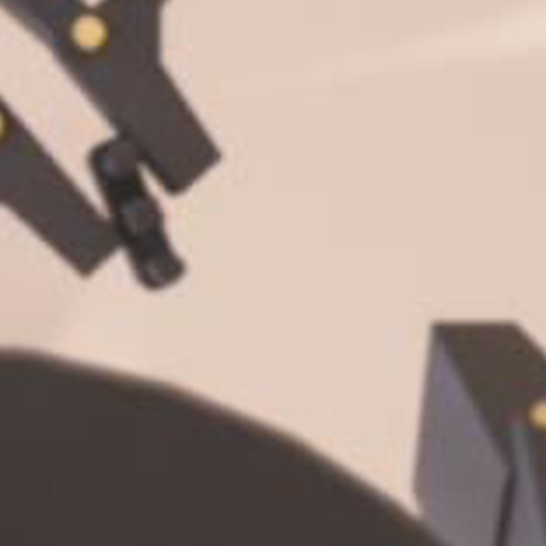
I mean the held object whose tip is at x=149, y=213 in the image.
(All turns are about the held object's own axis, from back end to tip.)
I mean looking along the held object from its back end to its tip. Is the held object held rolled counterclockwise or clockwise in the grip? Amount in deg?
counterclockwise, 18°

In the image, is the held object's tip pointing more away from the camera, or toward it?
toward

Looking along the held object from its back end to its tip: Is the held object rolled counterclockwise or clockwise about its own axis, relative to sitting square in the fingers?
counterclockwise
